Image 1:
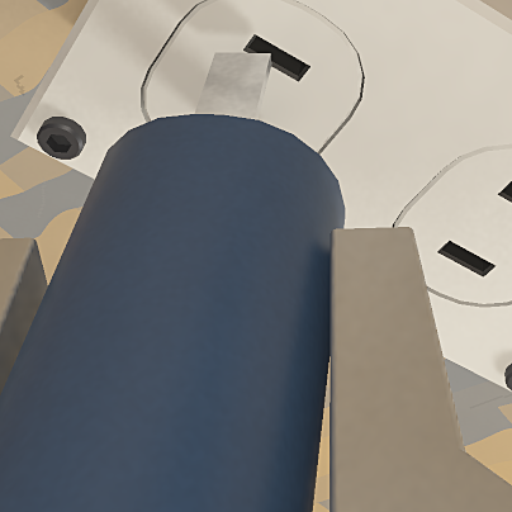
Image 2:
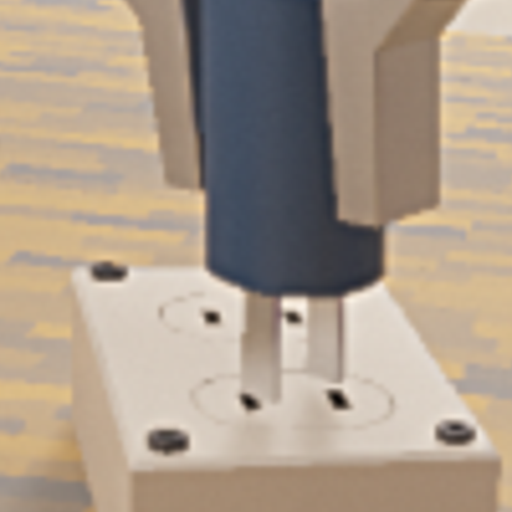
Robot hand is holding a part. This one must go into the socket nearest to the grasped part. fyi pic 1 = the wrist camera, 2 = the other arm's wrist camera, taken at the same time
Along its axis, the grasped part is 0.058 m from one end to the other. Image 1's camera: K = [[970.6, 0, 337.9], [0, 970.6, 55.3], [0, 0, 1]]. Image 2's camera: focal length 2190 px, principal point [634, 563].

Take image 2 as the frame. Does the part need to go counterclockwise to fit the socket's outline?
No
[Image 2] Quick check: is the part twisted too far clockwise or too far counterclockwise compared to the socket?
counterclockwise
